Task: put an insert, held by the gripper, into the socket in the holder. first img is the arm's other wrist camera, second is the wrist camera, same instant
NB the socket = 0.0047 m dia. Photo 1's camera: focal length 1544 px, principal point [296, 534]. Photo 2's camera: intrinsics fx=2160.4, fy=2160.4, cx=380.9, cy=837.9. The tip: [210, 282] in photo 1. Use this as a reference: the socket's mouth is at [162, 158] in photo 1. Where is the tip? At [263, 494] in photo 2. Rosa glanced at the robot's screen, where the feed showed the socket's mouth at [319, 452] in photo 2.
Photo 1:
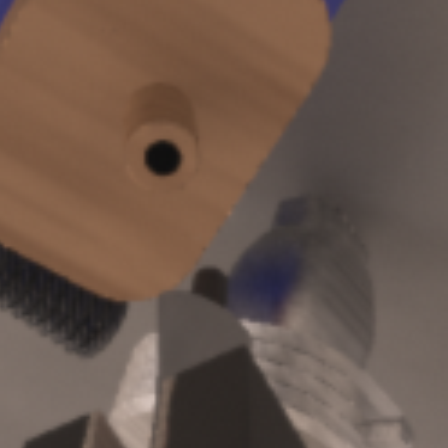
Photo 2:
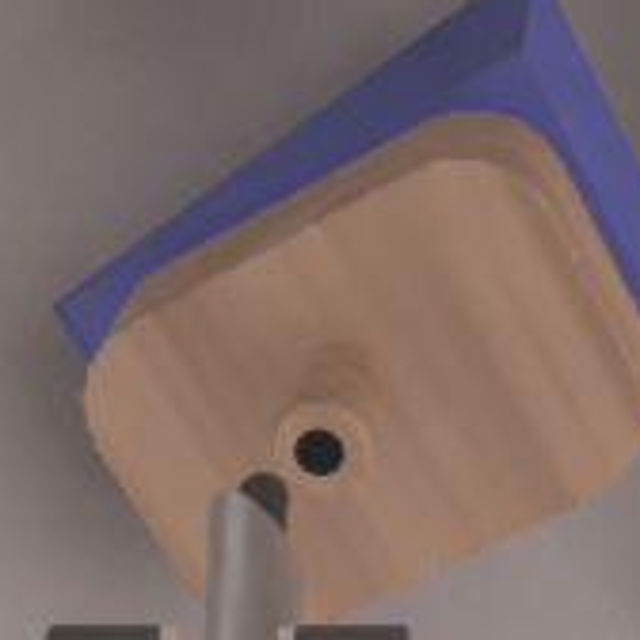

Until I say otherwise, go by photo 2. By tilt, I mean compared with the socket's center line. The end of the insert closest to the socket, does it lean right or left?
It leans left.
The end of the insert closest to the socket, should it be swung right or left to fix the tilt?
It should be swung right.
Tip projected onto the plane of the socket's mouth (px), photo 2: [305, 378]
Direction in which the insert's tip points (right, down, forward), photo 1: [0.00, -0.57, 0.82]
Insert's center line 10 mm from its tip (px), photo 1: [205, 323]
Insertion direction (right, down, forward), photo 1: [-0.10, -0.55, 0.83]
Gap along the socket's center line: 25 mm
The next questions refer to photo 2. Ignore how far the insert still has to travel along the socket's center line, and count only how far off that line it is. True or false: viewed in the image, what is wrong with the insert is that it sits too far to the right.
False
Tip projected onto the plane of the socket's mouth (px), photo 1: [198, 201]
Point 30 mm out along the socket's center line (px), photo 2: [271, 603]
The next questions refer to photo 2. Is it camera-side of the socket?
Yes.
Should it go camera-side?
No.
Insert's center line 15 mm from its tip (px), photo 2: [254, 583]
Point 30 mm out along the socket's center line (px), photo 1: [171, 253]
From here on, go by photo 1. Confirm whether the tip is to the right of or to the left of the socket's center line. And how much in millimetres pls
4 mm right
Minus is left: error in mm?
4 mm
